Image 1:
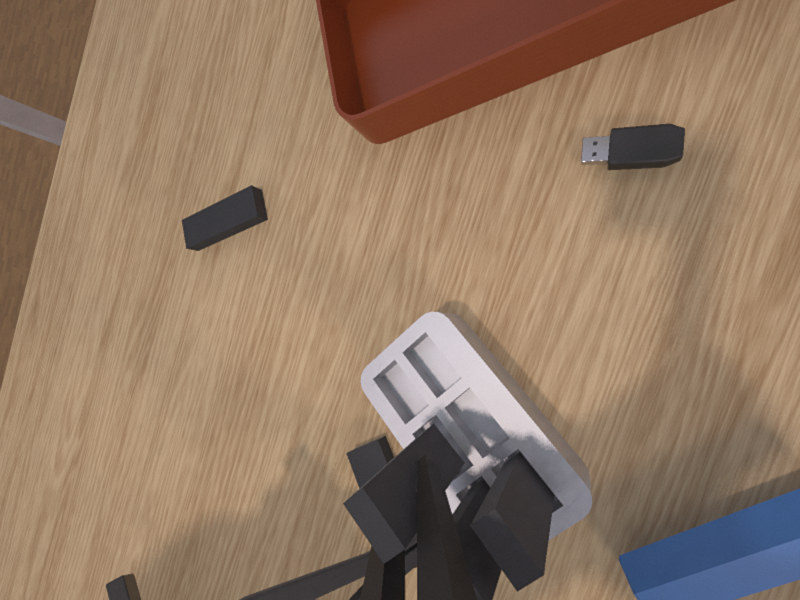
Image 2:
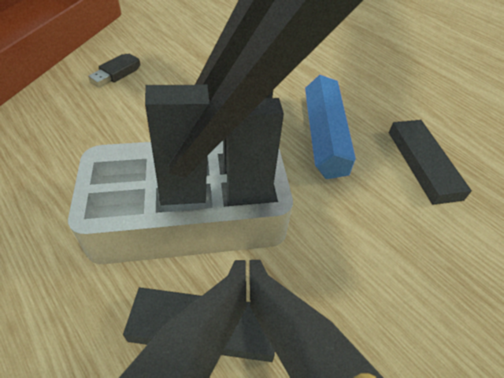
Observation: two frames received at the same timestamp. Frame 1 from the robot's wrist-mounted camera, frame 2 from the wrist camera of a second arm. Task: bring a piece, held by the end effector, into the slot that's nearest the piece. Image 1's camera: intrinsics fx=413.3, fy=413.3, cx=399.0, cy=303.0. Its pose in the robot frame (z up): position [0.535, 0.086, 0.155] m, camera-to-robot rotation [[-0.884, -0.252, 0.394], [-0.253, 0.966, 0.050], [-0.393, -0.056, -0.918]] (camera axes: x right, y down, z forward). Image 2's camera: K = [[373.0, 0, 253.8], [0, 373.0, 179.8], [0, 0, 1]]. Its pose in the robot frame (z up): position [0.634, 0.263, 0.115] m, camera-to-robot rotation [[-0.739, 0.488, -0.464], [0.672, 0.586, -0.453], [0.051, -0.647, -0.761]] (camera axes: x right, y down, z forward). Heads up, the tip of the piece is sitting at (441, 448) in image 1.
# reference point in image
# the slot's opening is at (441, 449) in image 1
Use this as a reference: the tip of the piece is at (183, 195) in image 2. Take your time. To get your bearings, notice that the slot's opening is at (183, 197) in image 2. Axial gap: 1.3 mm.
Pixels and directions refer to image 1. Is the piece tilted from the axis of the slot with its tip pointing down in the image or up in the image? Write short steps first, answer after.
Tip at (441, 448)
50 mm back along its center line: (396, 499)
If it were straight, that would be at (399, 485)
The difference has a component of 14.8 px down in the image
At about 2.84 px/mm, that's 14.8 / 2.84 = 5.2 mm
Its tail end leans asin(5.2 / 50) = 6° that way, so its tip points up in the image
Answer: Up

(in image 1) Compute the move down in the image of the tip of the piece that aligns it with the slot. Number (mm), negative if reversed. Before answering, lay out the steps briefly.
Tip at (441, 448), slot at (441, 449)
Gap along the axis ≈ 1.3 mm
Pushed straight in, it lands at (442, 448)
Its miss has a component of 1.1 px up in the image
Scale that way ≈ 2.15 px/mm
Offset = 1.1 / 2.15 = 0.5 mm
Answer: 0.5

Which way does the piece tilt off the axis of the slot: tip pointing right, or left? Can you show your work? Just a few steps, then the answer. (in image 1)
Tip at (441, 448)
50 mm back along its center line: (396, 499)
If it were straight, that would be at (399, 485)
The difference has a component of 4.1 px left
At about 2.58 px/mm, that's 4.1 / 2.58 = 1.6 mm
Its tail end leans asin(1.6 / 50) = 2° that way, so its tip points right
Answer: Right

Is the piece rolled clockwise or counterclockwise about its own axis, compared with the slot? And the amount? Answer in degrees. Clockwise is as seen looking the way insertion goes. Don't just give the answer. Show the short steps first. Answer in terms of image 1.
Across its tip, its midline runs from (426, 429) to (456, 468)
Matched to the slot, that would run from (426, 429) to (456, 468)
So it's rolled about 0°
Answer: 0°
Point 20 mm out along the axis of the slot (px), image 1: (428, 461)
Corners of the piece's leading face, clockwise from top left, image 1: (418, 435), (433, 423), (464, 462), (449, 474)
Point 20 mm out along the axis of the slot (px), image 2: (180, 171)
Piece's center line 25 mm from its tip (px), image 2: (181, 165)
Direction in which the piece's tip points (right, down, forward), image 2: [-0.12, 0.58, 0.81]
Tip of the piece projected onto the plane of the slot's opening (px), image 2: (183, 197)

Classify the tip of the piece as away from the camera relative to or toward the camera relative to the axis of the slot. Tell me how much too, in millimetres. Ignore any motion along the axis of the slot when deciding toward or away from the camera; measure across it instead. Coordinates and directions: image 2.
0.4 mm away

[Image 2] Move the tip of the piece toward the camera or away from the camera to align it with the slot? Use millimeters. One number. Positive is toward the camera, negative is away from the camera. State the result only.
0.4
